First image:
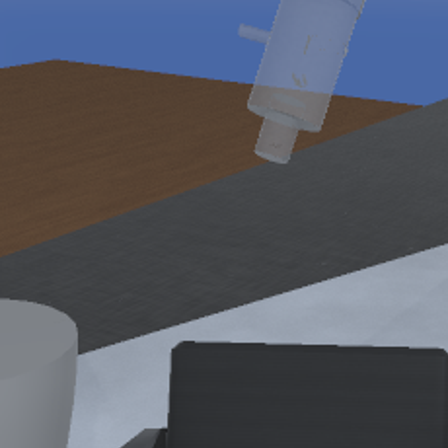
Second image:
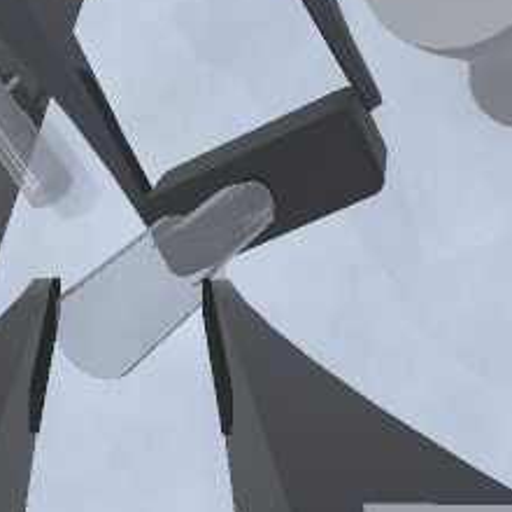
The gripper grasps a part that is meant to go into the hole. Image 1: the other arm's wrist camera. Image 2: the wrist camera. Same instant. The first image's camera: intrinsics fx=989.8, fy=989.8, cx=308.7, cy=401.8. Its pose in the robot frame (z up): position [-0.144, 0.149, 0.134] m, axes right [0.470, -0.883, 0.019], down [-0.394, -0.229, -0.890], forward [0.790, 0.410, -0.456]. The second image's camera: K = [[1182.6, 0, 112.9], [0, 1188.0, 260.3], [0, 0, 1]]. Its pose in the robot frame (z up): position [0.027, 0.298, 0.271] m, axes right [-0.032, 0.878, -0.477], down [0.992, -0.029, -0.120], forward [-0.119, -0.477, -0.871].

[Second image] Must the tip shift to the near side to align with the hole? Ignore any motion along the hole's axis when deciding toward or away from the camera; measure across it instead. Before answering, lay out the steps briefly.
The second image: tip at (256, 197), hole at (254, 192)
The first image: tip at (270, 157), hole at (312, 348)
Let g be the gap along the axis, d the offset away from the second image's camera, and s the offset to the right in the second image
s ≈ 0.6 mm
In the second image it looks 0.6 mm out along the axis: 0.32 g + 0.95 d = 0.6
In the first image it looks 30.3 mm out along the axis: 0.99 g - 0.06 d - 0.09 s = 30.3
Solving: g = 30.1 mm, d = -9.5 mm
Final answer: No
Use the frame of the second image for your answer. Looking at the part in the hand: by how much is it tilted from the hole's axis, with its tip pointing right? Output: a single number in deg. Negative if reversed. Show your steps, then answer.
Tip at (256, 197)
50 mm back along its center line: (98, 331)
If it were straight, that would be at (204, 319)
The difference has a component of 94.5 px left
At about 8.03 px/mm, that's 94.5 / 8.03 = 11.8 mm
Its rear end leans asin(11.8 / 50) = 14° that way, so its tip points right
Final answer: 14
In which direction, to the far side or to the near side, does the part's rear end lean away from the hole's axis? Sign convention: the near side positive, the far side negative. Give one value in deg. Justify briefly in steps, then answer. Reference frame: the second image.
Tip at (256, 197)
50 mm back along its center line: (98, 331)
If it were straight, that would be at (204, 319)
The difference has a component of 61.5 px to the far side
At about 7.22 px/mm, that's 61.5 / 7.22 = 8.5 mm
Its rear end leans asin(8.5 / 50) = 10° that way, so its tip points to the near side
Final answer: -10
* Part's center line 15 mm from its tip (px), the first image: (299, 67)
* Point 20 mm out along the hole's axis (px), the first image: (317, 227)
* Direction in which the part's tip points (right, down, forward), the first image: [-0.31, 0.95, 0.04]
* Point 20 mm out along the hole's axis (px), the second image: (239, 226)
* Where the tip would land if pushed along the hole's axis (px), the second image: (276, 149)
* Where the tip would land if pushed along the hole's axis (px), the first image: (262, 343)
